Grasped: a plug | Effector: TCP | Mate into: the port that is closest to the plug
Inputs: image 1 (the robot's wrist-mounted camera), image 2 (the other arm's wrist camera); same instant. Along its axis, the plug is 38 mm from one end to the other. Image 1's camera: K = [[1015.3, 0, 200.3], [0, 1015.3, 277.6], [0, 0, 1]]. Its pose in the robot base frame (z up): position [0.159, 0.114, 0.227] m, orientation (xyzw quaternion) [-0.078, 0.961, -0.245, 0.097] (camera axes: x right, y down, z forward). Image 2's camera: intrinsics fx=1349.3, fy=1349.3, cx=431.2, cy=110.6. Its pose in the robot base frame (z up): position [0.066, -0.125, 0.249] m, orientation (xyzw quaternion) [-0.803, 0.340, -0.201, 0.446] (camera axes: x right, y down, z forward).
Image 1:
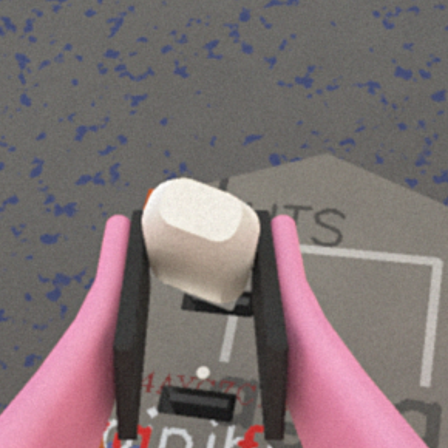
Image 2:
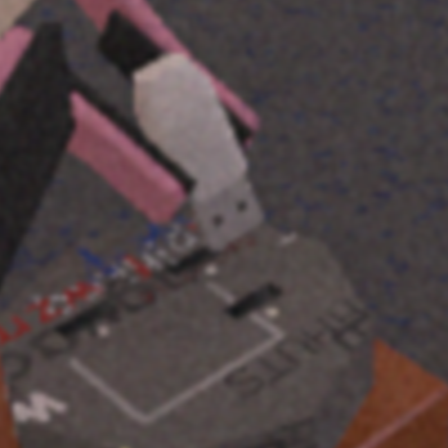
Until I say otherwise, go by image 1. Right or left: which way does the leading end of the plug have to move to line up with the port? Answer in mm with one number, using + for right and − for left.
2.0
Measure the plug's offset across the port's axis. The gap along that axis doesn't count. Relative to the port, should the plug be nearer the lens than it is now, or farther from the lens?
Farther
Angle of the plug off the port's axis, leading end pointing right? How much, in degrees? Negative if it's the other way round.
-4
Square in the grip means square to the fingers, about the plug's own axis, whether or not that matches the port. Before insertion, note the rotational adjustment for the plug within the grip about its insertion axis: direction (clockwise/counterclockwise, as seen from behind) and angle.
Counterclockwise, 21°
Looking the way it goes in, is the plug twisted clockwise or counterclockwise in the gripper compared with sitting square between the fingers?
It's twisted clockwise in the gripper.
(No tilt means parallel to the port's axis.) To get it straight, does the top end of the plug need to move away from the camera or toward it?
Away
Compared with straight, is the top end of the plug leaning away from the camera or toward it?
Toward
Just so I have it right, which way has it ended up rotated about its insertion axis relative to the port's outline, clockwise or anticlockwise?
Clockwise
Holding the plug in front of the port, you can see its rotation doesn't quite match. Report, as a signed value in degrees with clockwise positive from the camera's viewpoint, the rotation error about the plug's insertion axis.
+11 degrees
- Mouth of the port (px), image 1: x=218, y=301
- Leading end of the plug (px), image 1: x=200, y=284
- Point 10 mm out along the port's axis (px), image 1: x=210, y=271
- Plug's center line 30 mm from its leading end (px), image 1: x=200, y=228
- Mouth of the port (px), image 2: x=254, y=300
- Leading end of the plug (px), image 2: x=235, y=232
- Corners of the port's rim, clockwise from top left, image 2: x=221, y=309, x=270, y=281, x=286, y=292, x=237, y=321
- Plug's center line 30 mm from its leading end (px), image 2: x=176, y=103
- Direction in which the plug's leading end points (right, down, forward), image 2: [0.29, 0.83, 0.48]
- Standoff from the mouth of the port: 14.2 mm
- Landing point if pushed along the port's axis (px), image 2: x=239, y=290
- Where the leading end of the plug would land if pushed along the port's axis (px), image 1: x=213, y=325
